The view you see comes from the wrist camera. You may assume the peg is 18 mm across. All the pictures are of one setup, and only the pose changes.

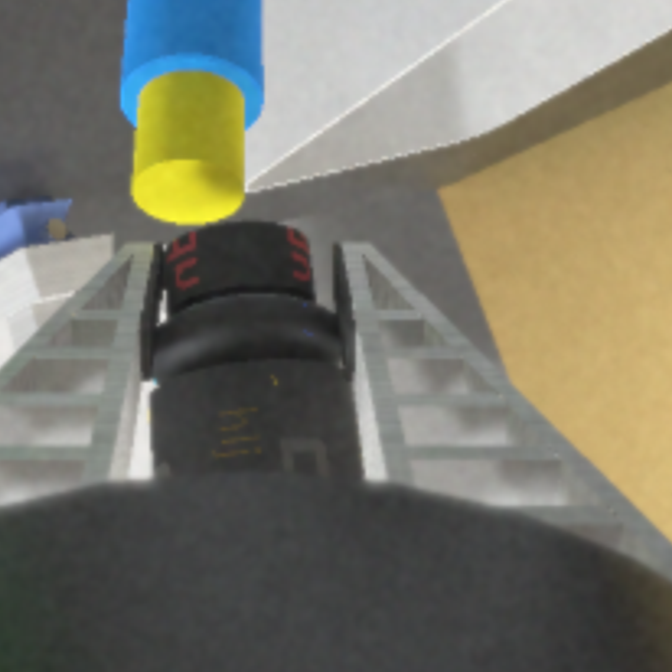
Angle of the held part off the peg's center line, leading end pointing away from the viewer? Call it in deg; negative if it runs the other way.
-9.4
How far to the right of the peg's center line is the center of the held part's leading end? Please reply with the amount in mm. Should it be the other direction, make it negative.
7.5
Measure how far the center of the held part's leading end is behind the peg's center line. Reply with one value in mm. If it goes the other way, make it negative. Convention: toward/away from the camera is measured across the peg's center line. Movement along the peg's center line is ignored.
-1.8
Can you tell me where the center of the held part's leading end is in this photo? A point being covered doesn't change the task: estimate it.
(235, 250)
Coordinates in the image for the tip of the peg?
(188, 192)
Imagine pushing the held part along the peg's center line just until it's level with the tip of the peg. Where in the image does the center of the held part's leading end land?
(235, 187)
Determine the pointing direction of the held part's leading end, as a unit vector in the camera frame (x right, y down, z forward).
[-0.10, -0.89, 0.45]

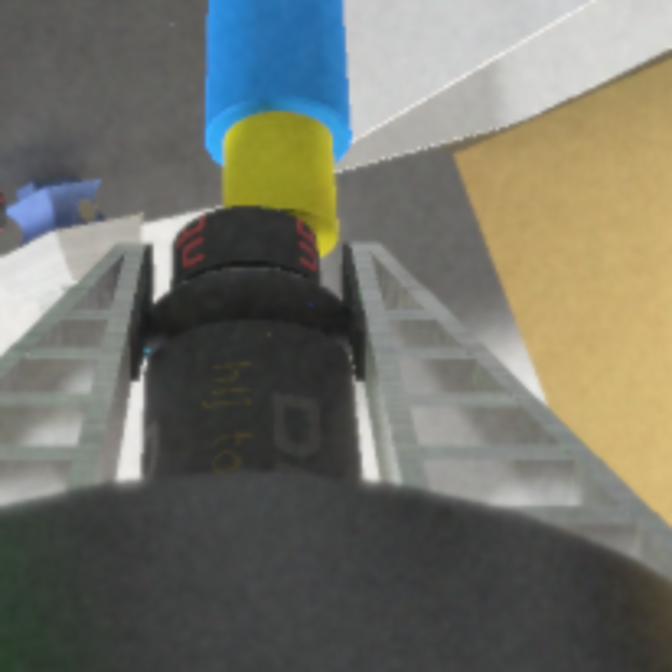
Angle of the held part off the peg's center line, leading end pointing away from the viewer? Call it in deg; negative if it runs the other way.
6.5
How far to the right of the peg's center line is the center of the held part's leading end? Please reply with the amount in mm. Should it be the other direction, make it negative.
-5.4
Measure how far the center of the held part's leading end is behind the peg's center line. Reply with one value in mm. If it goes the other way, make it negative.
-2.7
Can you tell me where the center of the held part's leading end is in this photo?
(244, 249)
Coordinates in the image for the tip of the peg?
(280, 238)
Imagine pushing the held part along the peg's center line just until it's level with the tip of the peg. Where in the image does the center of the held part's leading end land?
(244, 230)
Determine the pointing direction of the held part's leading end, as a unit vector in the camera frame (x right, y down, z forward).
[-0.03, -0.76, 0.65]

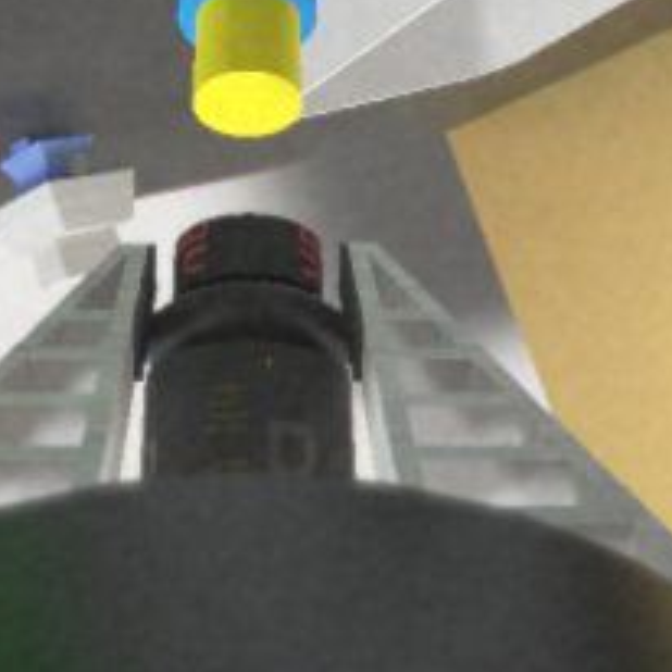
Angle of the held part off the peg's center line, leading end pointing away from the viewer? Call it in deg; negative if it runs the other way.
0.0
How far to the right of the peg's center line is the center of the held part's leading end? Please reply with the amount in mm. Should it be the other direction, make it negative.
0.0
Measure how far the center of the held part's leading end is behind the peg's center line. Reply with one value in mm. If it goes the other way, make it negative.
0.0
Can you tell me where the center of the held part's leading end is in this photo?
(247, 249)
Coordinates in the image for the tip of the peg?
(247, 104)
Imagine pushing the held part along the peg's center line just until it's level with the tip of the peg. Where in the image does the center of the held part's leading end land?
(247, 104)
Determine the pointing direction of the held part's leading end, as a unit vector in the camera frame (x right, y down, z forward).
[0.00, -0.83, 0.55]

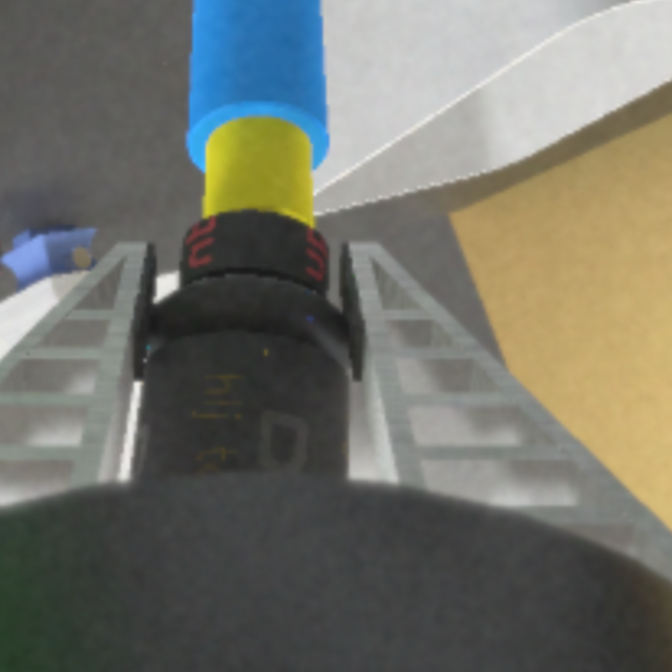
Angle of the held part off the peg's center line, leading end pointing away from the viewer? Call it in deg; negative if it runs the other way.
-0.9
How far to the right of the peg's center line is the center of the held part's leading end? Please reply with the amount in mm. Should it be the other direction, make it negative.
-0.6
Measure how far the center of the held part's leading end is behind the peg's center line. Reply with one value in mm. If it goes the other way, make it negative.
-7.8
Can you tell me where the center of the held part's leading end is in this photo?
(255, 249)
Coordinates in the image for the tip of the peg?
(259, 237)
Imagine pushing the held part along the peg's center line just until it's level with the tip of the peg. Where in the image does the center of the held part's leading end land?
(255, 209)
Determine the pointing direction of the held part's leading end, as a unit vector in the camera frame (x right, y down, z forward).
[0.07, -0.80, 0.59]

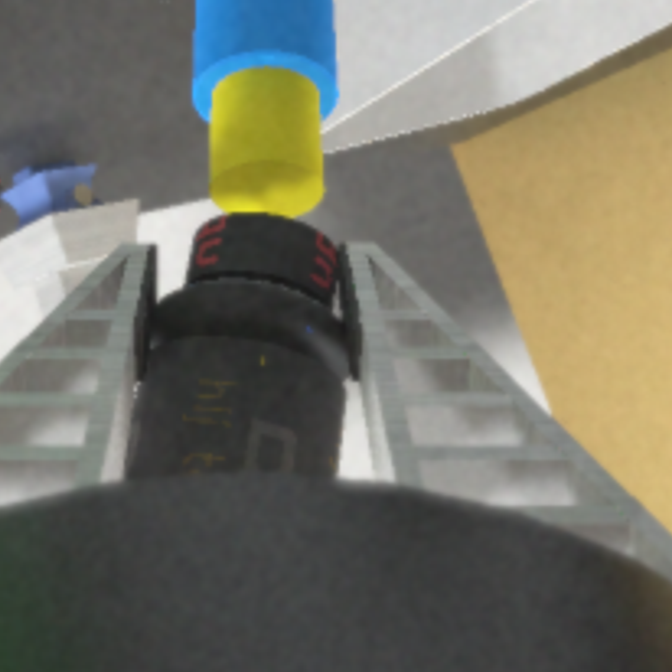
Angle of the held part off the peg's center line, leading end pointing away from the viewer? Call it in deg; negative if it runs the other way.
0.4
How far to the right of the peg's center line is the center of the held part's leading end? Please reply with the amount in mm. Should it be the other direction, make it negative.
-0.2
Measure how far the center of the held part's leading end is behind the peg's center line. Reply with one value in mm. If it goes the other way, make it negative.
0.0
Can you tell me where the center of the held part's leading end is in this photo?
(266, 249)
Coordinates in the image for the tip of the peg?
(266, 192)
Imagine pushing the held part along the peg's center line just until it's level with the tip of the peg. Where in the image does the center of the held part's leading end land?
(265, 192)
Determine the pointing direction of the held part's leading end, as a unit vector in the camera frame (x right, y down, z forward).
[0.15, -0.82, 0.55]
